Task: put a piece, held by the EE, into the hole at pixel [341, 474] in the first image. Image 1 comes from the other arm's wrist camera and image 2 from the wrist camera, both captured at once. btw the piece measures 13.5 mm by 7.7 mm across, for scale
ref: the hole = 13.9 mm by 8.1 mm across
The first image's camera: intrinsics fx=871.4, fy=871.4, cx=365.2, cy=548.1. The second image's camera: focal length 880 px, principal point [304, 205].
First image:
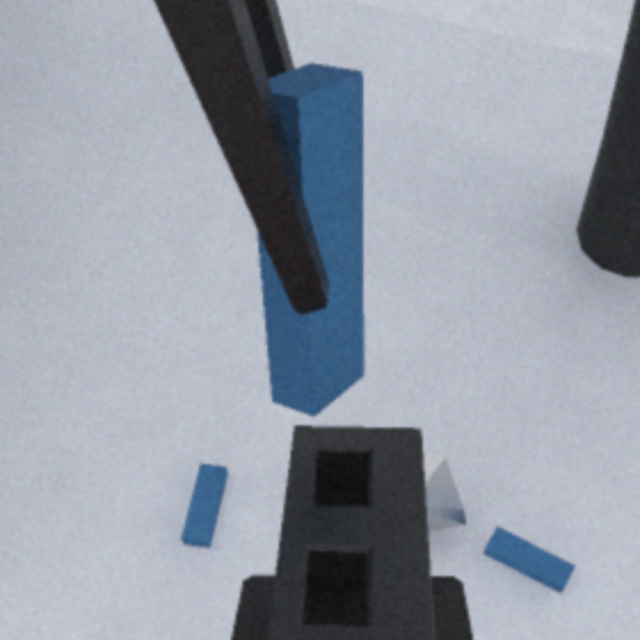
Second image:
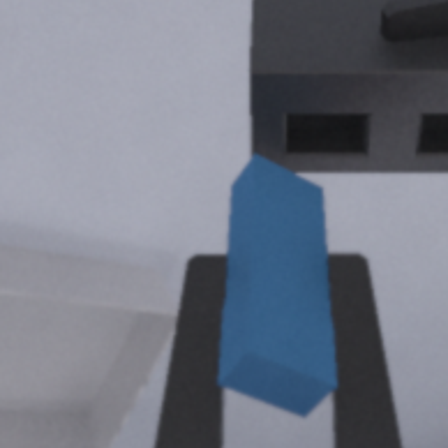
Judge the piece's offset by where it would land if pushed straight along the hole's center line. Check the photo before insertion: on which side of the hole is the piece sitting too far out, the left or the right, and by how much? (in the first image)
The left, 3.3 mm
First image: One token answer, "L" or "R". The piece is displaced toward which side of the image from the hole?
L
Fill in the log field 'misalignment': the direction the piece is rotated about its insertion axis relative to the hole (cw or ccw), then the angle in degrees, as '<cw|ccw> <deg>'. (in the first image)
cw 32
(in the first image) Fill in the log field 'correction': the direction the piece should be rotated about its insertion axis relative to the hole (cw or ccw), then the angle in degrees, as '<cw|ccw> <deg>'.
ccw 32
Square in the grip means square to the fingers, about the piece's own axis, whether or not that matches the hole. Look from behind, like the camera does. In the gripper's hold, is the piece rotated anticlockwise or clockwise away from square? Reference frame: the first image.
It's rotated clockwise by 32 degrees.
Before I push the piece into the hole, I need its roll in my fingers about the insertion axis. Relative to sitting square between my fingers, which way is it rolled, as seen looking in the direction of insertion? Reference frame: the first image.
Clockwise
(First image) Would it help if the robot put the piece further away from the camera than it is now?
No
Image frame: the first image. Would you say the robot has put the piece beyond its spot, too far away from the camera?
Yes
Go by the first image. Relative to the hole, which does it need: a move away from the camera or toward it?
toward
